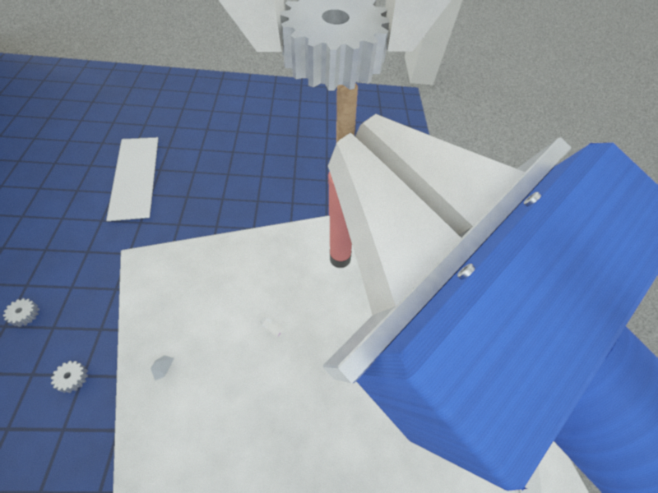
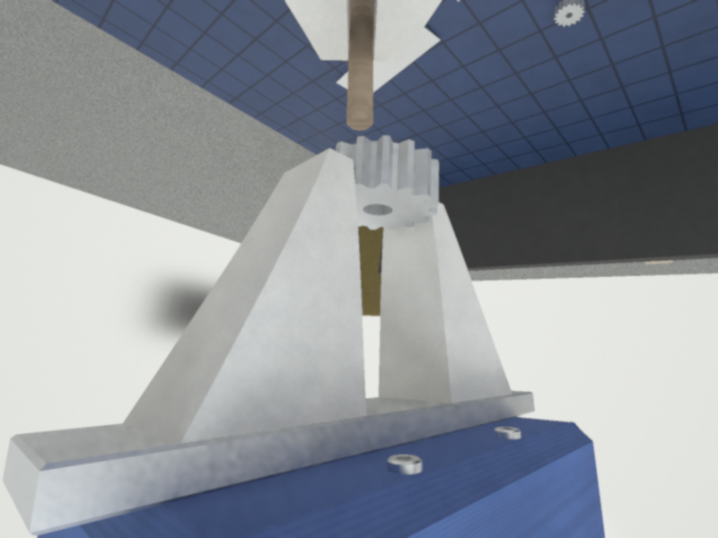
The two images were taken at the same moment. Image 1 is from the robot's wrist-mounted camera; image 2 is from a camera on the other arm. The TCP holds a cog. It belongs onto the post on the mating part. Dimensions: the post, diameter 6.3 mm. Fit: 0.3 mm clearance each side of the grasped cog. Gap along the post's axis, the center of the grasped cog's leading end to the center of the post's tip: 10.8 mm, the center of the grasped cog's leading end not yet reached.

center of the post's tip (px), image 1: x=347, y=85
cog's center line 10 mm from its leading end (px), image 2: x=377, y=206
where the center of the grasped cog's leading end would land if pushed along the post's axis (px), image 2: x=380, y=127
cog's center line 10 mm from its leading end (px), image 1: x=335, y=19
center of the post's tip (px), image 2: x=359, y=124
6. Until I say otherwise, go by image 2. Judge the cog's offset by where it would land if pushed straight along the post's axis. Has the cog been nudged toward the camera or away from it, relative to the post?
Away from it
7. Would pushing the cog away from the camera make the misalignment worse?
Yes
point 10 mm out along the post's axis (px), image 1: x=348, y=54
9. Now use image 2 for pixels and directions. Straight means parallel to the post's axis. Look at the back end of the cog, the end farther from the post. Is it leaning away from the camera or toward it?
Toward it
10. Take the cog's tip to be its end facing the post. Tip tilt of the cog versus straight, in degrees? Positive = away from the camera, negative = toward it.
+2°
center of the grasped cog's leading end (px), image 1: x=333, y=57
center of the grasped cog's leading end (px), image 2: x=379, y=168
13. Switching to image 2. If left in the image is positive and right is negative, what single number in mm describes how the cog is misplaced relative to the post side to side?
-5 mm
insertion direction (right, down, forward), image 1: [0.01, 0.49, 0.87]
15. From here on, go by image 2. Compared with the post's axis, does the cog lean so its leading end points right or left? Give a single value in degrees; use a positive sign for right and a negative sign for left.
2
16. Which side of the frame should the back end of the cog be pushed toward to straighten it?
Right
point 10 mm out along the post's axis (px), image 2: x=358, y=162
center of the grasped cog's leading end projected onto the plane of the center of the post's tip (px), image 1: x=333, y=91
